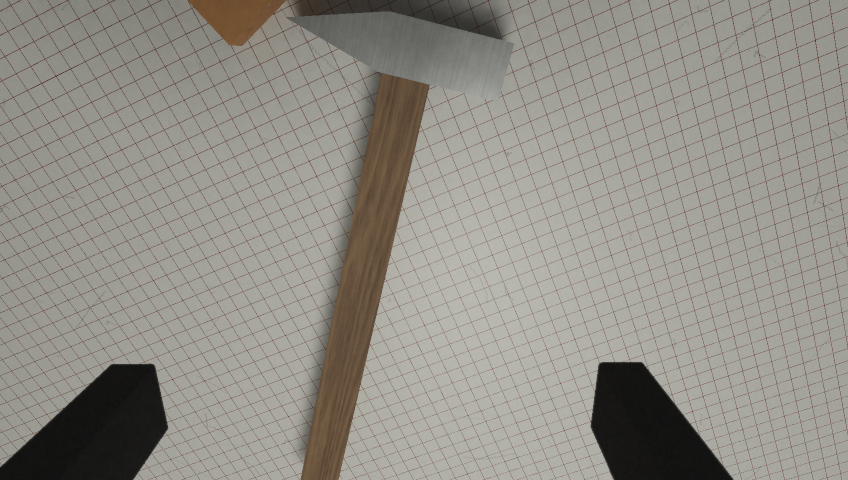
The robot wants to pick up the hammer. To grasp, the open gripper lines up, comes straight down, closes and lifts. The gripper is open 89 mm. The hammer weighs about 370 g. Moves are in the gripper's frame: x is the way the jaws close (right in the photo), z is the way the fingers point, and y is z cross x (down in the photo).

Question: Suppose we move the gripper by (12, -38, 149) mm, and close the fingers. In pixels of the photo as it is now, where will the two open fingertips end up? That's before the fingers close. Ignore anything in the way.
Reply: (332, 120) and (529, 119)

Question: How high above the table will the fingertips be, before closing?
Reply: 10 mm

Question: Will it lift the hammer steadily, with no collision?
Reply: Yes

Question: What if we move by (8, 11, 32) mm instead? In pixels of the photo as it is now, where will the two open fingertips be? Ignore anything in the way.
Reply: (254, 356) and (582, 355)

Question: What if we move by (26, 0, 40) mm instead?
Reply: (324, 307) and (644, 306)

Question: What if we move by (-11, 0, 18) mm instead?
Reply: (152, 351) and (526, 350)

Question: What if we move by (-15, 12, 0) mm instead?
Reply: (101, 443) and (518, 442)

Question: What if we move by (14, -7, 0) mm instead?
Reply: (226, 367) and (669, 366)
